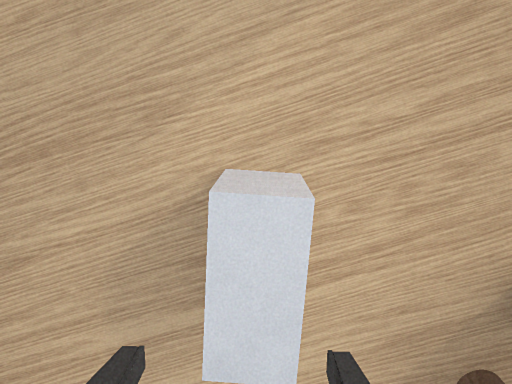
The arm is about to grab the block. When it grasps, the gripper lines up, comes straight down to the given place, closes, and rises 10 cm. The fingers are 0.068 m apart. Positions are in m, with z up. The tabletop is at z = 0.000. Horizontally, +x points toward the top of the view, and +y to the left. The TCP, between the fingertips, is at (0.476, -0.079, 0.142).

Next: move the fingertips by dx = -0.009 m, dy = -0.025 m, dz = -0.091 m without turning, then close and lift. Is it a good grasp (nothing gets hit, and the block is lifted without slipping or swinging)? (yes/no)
no

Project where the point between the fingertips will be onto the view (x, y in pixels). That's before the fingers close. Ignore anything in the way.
(288, 275)

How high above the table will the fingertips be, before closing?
0.052 m
